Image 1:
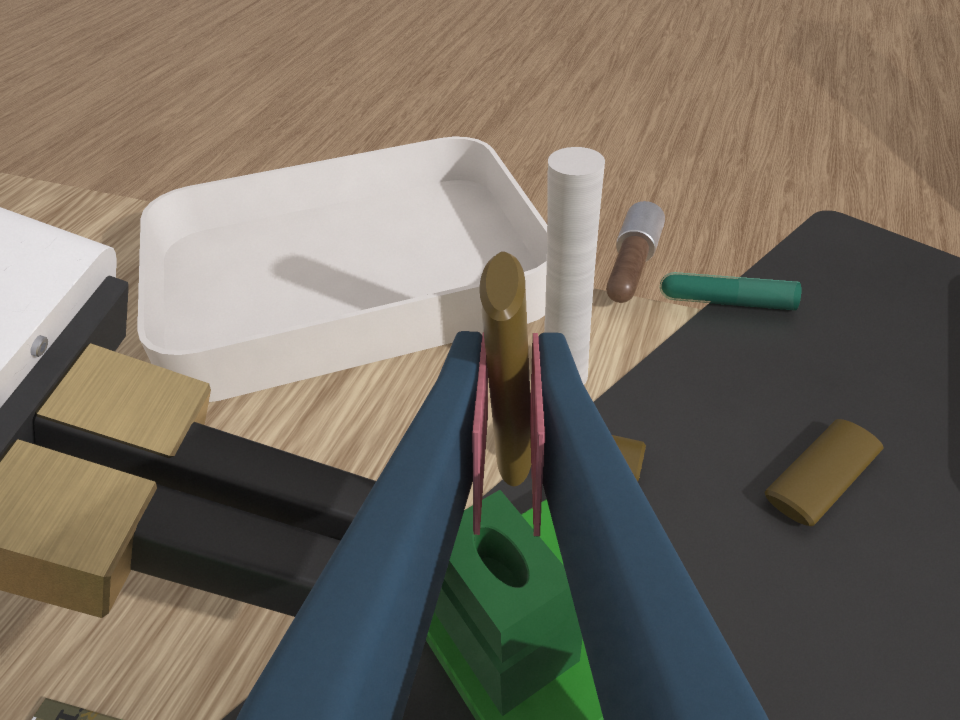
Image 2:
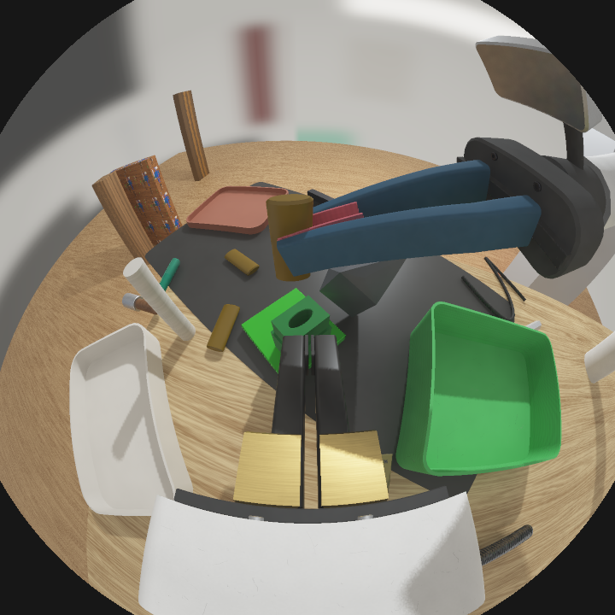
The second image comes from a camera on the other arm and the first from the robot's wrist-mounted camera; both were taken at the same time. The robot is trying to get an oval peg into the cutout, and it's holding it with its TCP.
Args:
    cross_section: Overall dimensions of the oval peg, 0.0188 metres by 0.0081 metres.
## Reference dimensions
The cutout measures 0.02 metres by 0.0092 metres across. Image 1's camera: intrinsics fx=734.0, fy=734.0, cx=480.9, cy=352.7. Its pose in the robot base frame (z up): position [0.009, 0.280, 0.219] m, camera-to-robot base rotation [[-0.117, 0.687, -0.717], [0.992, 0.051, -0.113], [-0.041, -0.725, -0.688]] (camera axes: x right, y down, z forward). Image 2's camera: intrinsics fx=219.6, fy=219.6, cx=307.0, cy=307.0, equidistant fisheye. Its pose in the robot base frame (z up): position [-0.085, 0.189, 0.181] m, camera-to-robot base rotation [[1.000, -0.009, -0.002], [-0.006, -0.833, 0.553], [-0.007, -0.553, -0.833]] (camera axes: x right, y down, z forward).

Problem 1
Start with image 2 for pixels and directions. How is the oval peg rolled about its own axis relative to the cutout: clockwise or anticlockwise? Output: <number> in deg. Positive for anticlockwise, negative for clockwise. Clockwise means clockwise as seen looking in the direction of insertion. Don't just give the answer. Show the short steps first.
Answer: Across its tip, its midline runs from (278, 277) to (307, 276)
Matched to the cutout, that would run from (281, 284) to (304, 270)
So it's rolled about 36° clockwise
Final answer: -36
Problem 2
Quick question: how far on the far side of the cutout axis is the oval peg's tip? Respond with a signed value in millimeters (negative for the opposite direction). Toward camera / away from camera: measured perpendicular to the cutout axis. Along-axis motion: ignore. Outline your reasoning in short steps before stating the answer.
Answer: Image 2: tip at (293, 277), cutout at (300, 318)
Image 1: tip at (514, 454), cutout at (500, 555)
Let g be the gap along the axis, d the offset away from image 2's camera, and s the offset to the right in image 2
s ≈ -2.4 mm
In image 2 it looks 22.8 mm out along the axis: 0.51 g + 0.86 d + 0.01 s = 22.8
In image 1 it looks 4.1 mm across the axis (right is positive): 1.0 d - 0.05 s = 4.1
Solving: g = 38.0 mm, d = 4.0 mm
Final answer: 4.0
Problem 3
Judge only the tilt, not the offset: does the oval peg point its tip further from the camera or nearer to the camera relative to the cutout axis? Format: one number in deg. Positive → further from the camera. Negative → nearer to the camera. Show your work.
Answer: If it were straight, the oval peg would be seen about 42° from end-on
It's seen about 40° from end-on
Its top leans 42 - 40 = 2° nearer to the camera, so its tip points further from the camera
Final answer: 2
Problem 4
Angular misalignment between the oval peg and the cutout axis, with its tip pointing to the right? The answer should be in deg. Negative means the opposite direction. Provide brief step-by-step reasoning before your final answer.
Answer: Tip at (293, 277)
30 mm back along its center line: (291, 234)
If it were straight, that would be at (289, 233)
The difference has a component of 1.3 px to the right
At about 2.23 px/mm, that's 1.3 / 2.23 = 0.6 mm
Its top leans asin(0.6 / 30) = 1° that way, so its tip points to the left
Final answer: -1
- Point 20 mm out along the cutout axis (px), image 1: (498, 510)
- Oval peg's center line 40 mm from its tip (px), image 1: (505, 320)
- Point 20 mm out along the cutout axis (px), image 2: (299, 301)
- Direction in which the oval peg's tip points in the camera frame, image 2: [-0.02, 0.53, 0.85]
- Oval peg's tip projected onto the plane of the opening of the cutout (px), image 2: (296, 313)
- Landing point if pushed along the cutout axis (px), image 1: (516, 547)
